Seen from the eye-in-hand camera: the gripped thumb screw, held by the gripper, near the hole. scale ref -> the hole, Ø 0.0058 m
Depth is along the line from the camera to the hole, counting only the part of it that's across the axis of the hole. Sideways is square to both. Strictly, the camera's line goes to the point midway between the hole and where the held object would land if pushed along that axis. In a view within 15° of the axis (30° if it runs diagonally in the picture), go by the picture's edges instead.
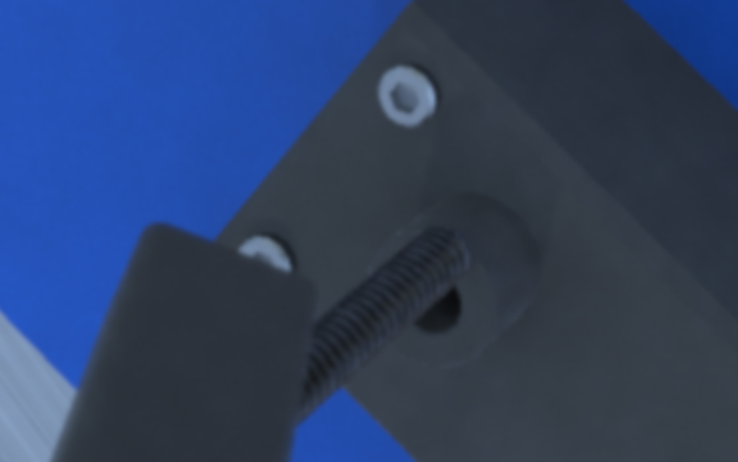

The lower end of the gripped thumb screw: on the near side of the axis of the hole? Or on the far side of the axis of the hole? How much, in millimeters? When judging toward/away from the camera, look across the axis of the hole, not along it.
7 mm to the near side
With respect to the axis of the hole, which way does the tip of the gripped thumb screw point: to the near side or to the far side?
near side
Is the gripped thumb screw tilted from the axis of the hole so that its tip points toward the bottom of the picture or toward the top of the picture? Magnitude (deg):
1 degree up
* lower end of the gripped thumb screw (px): [445, 252]
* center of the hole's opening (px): [428, 301]
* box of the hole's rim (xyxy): [397, 268, 460, 334]
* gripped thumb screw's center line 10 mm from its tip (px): [383, 305]
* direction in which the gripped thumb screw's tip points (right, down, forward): [0.41, -0.30, 0.86]
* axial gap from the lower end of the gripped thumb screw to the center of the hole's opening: 3 mm
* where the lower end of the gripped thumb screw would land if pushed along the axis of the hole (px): [462, 237]
